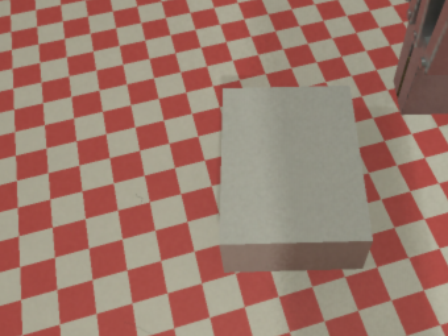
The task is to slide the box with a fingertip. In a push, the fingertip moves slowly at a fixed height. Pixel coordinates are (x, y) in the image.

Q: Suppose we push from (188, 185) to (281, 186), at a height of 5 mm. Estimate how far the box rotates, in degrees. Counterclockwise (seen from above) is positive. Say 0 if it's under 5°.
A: 0
